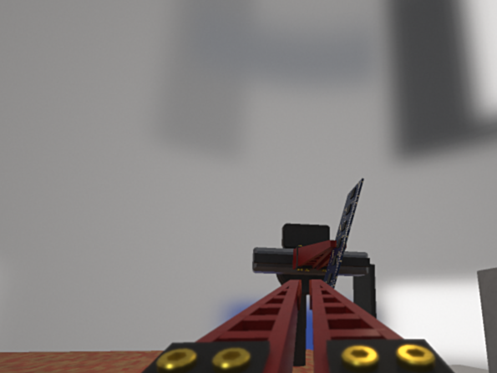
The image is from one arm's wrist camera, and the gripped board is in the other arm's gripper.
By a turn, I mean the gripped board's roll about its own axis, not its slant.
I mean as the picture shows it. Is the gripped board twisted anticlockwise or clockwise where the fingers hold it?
clockwise
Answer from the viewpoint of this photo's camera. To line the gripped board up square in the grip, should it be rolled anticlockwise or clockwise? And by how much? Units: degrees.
16° anticlockwise
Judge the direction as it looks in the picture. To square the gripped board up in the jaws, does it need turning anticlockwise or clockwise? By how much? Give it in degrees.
16° anticlockwise
